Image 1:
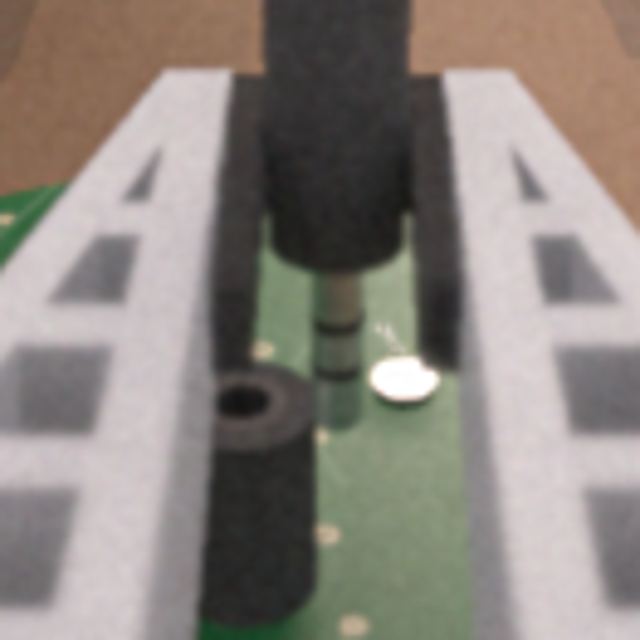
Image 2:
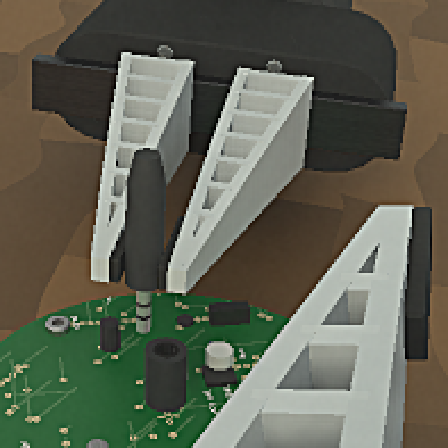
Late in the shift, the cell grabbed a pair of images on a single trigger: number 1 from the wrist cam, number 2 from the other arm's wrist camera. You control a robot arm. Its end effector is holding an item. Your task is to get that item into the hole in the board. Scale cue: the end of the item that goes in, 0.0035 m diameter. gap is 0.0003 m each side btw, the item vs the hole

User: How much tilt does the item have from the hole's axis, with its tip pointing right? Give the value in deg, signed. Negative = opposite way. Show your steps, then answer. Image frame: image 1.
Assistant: Tip at (337, 421)
20 mm back along its center line: (337, 153)
If it were straight, that would be at (337, 153)
The difference has a component of 0.0 px right
At about 16.26 px/mm, that's 0.0 / 16.26 = 0.0 mm
Its top leans asin(0.0 / 20) = 0° that way
=> 0
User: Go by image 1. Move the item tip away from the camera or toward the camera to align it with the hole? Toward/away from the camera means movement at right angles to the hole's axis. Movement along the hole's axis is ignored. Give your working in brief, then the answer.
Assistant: Image 1: tip at (337, 421), hole at (242, 402)
Image 2: tip at (143, 330), hole at (166, 349)
Let g be the gap along the axis, d the offset away from image 1's camera, and s the offset to the right in image 1
s ≈ 6.3 mm
In image 1 it looks -1.4 mm out along the axis: 0.81 g + 0.59 d - 0.02 s = -1.4
In image 2 it looks 4.4 mm out along the axis: 0.8 g - 0.59 d + 0.09 s = 4.4
Solving: g = 1.6 mm, d = -4.3 mm
=> Away
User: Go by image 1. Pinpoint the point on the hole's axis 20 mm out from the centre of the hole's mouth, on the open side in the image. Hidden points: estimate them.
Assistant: (235, 143)
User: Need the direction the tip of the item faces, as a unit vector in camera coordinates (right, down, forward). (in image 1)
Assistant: [0.00, 0.92, 0.40]
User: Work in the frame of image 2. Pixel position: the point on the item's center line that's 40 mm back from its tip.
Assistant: (146, 181)
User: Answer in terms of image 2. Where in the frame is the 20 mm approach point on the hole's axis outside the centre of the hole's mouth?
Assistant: (168, 278)
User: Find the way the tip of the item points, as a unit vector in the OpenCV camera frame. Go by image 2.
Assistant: [-0.17, 0.90, 0.40]
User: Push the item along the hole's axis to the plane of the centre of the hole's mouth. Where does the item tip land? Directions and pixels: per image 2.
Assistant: (143, 335)
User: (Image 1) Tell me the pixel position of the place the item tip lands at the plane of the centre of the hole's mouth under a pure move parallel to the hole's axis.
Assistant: (337, 440)
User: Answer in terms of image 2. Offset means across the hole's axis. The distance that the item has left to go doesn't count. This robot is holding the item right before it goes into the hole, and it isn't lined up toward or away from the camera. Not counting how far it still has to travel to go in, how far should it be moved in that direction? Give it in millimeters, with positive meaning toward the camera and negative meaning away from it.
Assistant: +5.3 mm
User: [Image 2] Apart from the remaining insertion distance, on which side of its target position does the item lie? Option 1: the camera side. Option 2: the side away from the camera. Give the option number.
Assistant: 2
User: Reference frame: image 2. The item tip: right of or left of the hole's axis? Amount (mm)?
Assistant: Left, 5.5 mm
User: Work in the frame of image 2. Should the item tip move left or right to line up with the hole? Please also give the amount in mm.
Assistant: Right, 5.5 mm
